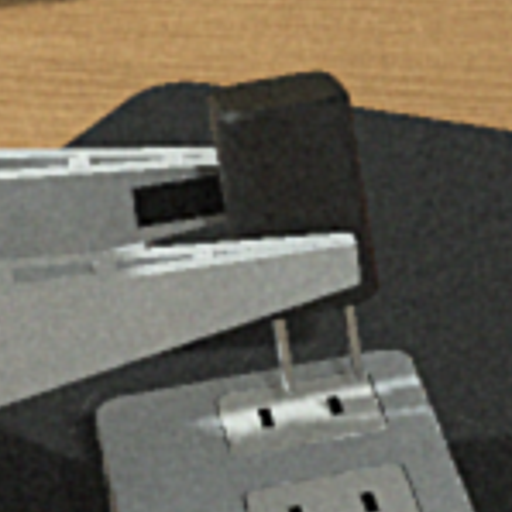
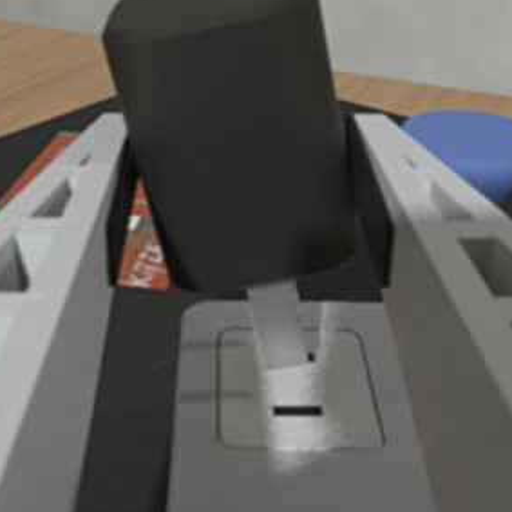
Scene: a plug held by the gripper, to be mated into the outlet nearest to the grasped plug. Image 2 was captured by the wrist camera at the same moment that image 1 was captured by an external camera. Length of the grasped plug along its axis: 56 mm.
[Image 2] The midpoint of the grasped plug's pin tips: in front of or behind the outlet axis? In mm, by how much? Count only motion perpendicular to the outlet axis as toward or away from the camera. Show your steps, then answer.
Image 2: bottom at [284, 340], outlet at [294, 383]
Image 1: bottom at [324, 383], outlet at [300, 411]
Let g be the gap along the axis, d the offset away from image 2's camera, and s the offset to the right in image 2
s ≈ -1.7 mm
In image 2 it looks 6.4 mm out along the axis: 0.79 g + 0.61 d = 6.4
In image 1 it looks 4.8 mm across the axis (right is positive): 1.0 d + 0.01 s = 4.8
Solving: g = 4.4 mm, d = 4.8 mm
Final answer: 4.8 mm behind
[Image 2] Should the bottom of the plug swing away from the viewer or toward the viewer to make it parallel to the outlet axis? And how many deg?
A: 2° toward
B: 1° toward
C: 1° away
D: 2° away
A
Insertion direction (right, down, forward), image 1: [0.02, 0.90, 0.43]
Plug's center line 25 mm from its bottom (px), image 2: [253, 199]
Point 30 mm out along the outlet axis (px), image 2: [302, 206]
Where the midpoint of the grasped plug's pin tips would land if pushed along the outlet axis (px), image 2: [283, 363]
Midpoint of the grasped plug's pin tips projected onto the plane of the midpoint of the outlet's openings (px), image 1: [326, 403]
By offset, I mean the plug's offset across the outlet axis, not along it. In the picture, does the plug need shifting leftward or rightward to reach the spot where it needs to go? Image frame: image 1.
It needs shifting leftward.
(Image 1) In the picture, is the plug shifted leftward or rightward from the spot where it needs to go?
It's shifted rightward.
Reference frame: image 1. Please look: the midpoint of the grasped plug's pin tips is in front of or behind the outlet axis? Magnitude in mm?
1.8 mm behind
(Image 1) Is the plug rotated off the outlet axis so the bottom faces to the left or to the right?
Right
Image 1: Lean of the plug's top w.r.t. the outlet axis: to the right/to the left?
Left
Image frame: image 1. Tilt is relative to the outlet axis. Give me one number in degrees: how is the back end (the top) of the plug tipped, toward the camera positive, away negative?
-12°
